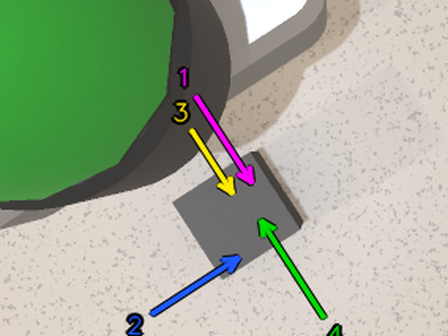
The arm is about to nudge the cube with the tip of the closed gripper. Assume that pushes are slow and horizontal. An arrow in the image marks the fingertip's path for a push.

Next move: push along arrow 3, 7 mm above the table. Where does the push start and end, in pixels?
From (191, 130) to (231, 192)

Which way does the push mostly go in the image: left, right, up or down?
down

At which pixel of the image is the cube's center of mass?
(241, 212)

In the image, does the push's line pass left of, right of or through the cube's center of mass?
Through it

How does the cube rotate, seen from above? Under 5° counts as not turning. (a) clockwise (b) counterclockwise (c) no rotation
c
